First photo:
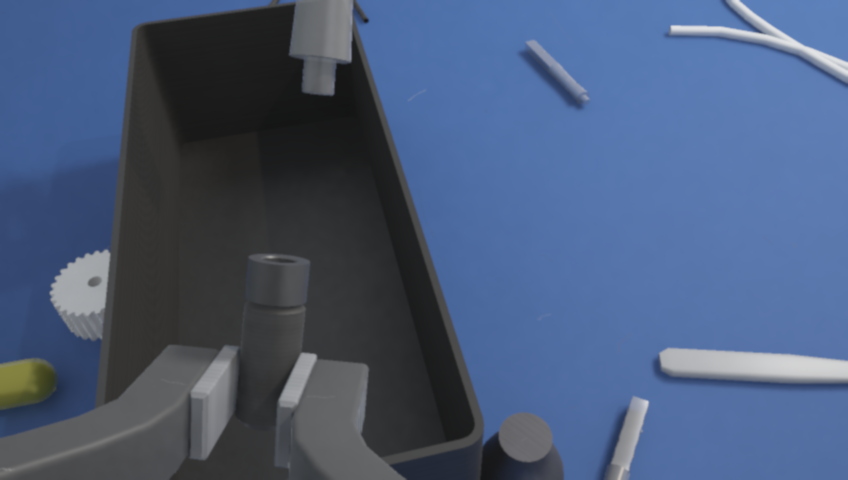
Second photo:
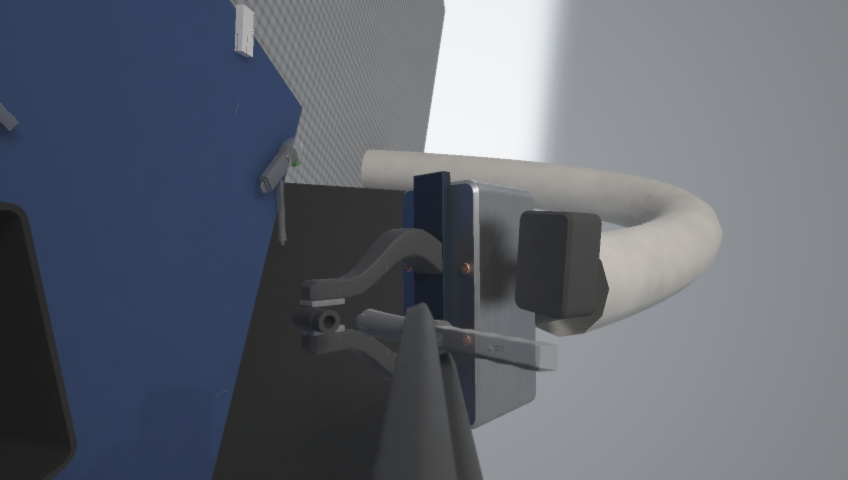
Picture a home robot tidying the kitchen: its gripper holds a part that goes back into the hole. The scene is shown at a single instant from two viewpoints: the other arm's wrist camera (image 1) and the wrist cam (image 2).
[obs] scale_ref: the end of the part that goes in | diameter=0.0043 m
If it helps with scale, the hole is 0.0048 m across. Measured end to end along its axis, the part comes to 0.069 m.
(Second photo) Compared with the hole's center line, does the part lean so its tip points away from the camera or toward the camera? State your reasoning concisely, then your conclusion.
If it were straight, the part would be seen about 33° from end-on
It's seen about 34° from end-on
Its back end leans 34 - 33 = 1° away from the camera, so its tip points toward the camera
=> toward
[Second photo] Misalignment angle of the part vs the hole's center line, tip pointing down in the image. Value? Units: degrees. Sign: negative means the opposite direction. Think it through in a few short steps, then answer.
Tip at (360, 321)
50 mm back along its center line: (479, 344)
If it were straight, that would be at (475, 341)
The difference has a component of 1.8 px down in the image
At about 4.38 px/mm, that's 1.8 / 4.38 = 0.4 mm
Its back end leans asin(0.4 / 50) = 0° that way
=> 0
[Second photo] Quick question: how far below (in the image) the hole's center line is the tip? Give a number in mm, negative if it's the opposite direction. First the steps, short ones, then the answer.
Tip at (360, 321), hole at (329, 322)
Gap along the axis ≈ 23.6 mm
Pushed straight in, it lands at (325, 314)
Its miss has a component of 6.5 px up in the image
Scale that way ≈ 2.87 px/mm
Offset = 6.5 / 2.87 = 2.3 mm
=> -2.3
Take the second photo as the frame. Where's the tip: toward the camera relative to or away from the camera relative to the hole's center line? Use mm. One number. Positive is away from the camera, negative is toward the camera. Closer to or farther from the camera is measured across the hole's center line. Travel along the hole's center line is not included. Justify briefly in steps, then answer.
The second photo: tip at (360, 321), hole at (329, 322)
The first photo: tip at (317, 93), hole at (279, 259)
Let g be the gap along the axis, d the offset away from the second photo's camera, and s the offset downward in the second photo
s ≈ -2.3 mm
In the second photo it looks 9.3 mm out along the axis: 0.48 g + 0.87 d + 0.01 s = 9.3
In the first photo it looks 23.4 mm out along the axis: 0.99 g - 0.15 d + 0.08 s = 23.4
Solving: g = 23.5 mm, d = -2.2 mm
=> -2.2
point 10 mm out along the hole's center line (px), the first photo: (286, 188)
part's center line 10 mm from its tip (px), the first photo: (323, 19)
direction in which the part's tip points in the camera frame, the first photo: [-0.10, 0.98, 0.15]
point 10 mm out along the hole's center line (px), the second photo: (343, 324)
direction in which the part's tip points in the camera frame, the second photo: [-0.66, 0.02, 0.75]
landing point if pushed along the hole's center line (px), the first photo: (301, 259)
